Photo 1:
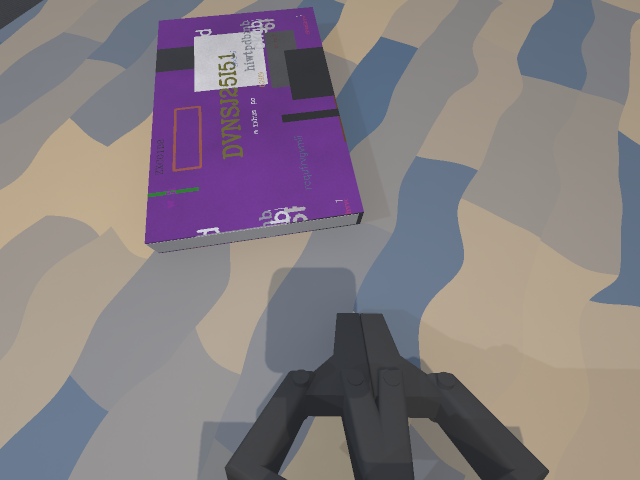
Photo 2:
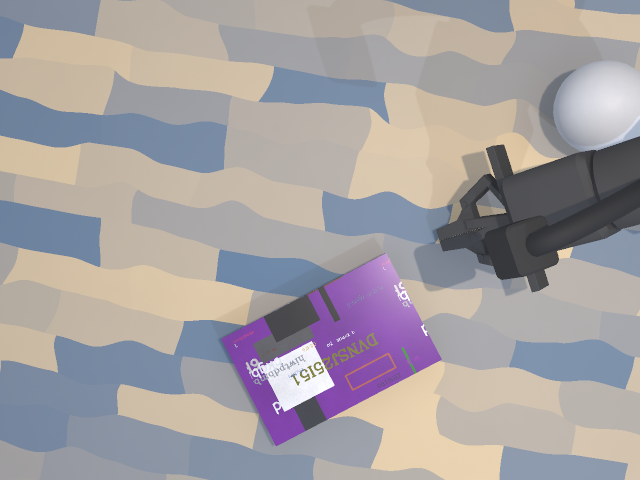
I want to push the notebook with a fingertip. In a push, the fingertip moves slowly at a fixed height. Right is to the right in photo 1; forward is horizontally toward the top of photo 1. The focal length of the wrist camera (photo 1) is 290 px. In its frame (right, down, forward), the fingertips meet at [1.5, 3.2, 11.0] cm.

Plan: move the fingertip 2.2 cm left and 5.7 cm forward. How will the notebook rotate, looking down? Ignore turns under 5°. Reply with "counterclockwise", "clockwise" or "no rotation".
no rotation
